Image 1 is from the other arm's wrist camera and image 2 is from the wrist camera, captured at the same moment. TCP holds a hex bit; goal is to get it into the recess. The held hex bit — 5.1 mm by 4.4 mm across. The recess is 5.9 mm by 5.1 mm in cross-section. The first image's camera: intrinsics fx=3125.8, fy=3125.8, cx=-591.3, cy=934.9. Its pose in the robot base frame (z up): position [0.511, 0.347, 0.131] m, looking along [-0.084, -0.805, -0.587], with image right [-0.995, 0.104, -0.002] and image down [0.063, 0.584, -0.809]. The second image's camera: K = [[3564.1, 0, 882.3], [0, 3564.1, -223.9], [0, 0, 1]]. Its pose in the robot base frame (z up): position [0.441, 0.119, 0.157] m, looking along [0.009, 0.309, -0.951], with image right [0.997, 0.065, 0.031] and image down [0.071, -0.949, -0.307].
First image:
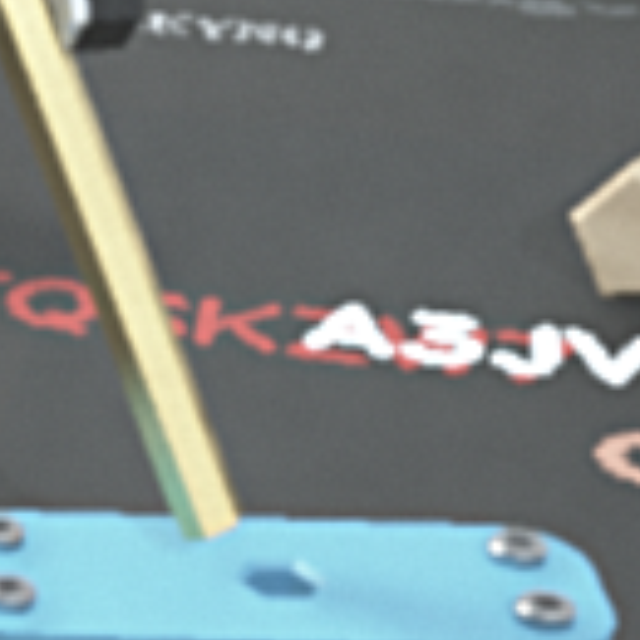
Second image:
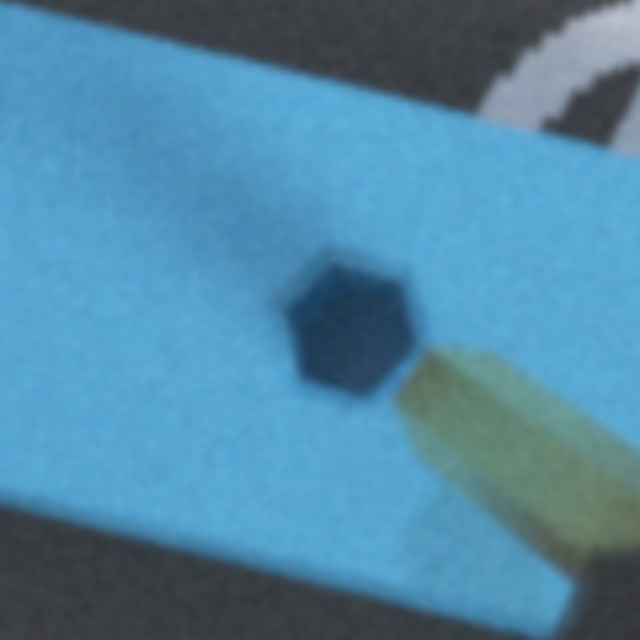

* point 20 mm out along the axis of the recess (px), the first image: (324, 342)
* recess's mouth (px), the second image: (347, 328)
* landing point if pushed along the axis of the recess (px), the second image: (456, 410)
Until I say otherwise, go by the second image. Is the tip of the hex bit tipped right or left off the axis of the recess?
left
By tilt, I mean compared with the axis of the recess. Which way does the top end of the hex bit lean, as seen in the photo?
Right
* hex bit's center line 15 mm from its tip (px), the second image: (566, 486)
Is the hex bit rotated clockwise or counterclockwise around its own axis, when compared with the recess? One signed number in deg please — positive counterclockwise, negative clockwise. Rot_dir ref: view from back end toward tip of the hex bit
12
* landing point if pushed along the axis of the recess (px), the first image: (209, 562)
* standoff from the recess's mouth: 2.9 mm
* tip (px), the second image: (450, 400)
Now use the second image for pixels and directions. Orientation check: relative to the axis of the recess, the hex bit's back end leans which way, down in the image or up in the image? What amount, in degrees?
down, 19°
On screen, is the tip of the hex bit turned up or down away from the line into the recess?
up
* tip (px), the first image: (214, 529)
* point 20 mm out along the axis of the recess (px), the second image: (285, 238)
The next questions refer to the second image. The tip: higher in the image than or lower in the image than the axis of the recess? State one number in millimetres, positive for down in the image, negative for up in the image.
3.4
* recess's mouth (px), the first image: (280, 578)
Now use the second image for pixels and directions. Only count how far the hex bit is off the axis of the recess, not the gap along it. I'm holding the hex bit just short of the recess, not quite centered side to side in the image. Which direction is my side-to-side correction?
Leftward.
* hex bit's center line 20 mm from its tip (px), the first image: (125, 294)
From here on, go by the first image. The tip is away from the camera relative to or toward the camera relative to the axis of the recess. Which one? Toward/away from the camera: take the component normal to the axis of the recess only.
away
